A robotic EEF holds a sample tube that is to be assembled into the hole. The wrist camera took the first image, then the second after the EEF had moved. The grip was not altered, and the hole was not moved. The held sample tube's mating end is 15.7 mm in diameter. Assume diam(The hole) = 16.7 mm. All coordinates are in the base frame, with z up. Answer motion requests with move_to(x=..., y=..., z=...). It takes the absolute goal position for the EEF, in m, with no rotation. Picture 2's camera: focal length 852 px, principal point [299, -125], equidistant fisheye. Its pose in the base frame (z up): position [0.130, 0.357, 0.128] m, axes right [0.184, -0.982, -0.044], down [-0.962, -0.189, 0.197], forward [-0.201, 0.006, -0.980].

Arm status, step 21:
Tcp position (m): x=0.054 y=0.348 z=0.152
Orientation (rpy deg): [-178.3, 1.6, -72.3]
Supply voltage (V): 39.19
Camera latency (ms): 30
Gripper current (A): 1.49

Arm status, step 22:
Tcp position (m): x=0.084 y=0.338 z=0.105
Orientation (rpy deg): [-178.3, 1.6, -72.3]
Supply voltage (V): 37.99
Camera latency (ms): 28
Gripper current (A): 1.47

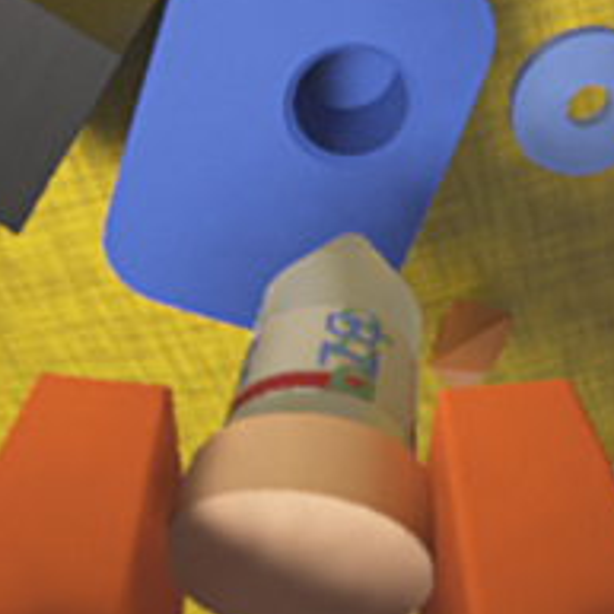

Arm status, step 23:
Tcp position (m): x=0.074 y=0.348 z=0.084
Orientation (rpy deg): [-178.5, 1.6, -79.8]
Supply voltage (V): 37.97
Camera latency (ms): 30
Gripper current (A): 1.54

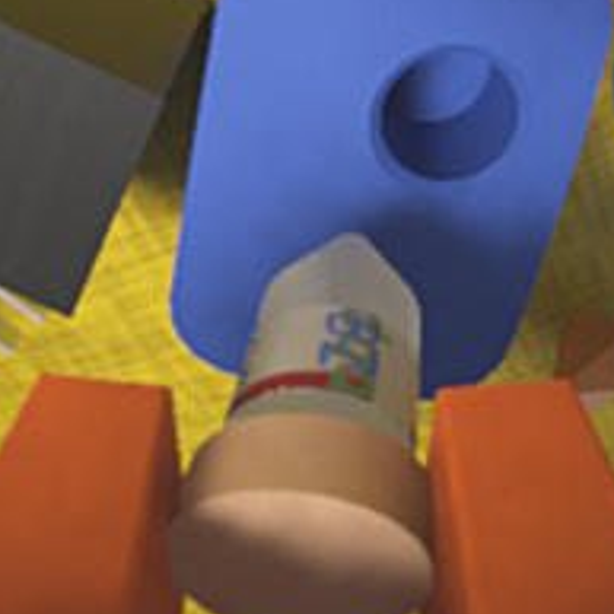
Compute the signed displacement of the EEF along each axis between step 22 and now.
x=-0.010 y=0.010 z=-0.021
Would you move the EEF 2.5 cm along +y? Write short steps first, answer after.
Now at x=0.074 y=0.348 z=0.084
Move by x=0.000 y=0.025 z=0.000
x: 0.074 + 0.000 = 0.074
y: 0.348 + 0.025 = 0.373
z: 0.084 + 0.000 = 0.084
So: move_to(x=0.074, y=0.373, z=0.084)
